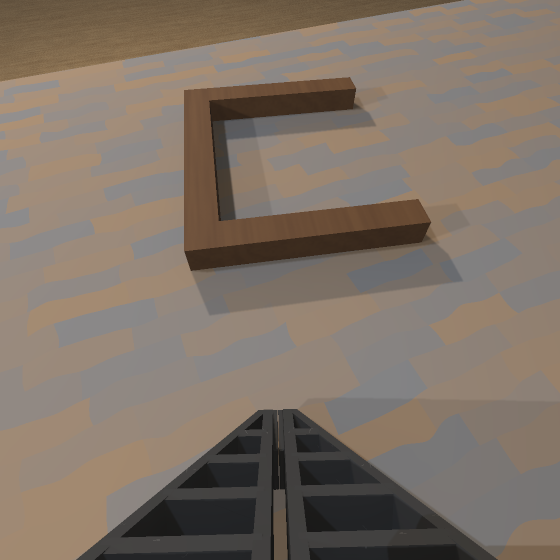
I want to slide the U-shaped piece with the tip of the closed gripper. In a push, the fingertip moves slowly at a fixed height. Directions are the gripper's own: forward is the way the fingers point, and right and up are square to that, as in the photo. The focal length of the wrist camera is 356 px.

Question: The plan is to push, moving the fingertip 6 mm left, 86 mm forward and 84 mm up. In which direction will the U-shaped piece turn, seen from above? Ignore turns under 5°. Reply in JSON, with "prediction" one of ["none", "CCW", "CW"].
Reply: {"prediction": "none"}
